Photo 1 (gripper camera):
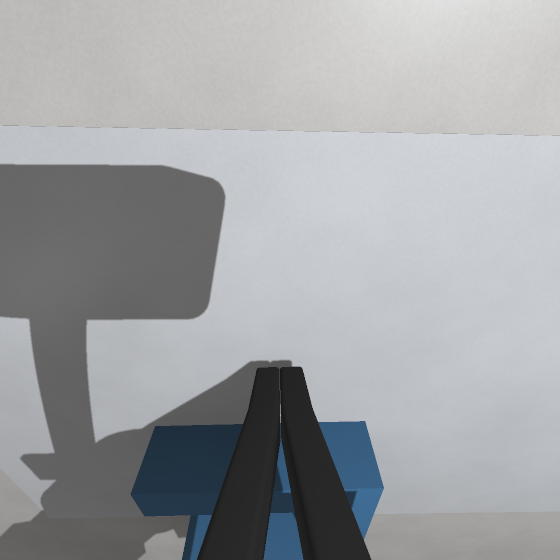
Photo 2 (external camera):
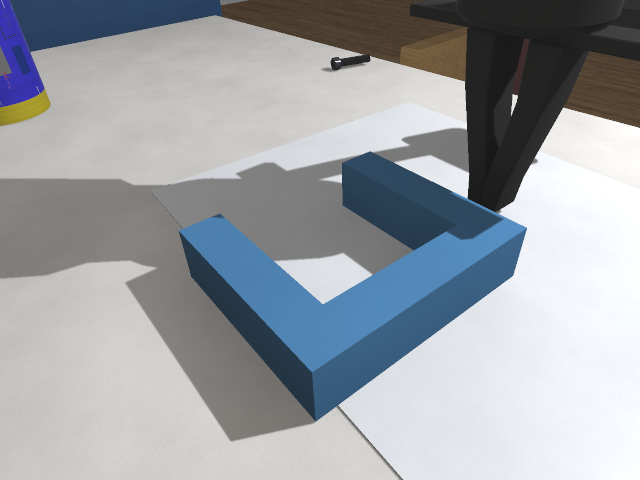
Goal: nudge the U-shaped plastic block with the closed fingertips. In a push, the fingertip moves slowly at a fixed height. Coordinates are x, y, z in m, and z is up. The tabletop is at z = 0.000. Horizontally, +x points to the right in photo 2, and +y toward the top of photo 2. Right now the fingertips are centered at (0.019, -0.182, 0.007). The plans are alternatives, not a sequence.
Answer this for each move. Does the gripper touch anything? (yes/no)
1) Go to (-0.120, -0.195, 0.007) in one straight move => yes
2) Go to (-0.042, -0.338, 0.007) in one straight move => yes
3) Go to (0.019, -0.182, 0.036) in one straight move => no
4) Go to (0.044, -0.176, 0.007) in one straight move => no
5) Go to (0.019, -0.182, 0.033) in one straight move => no
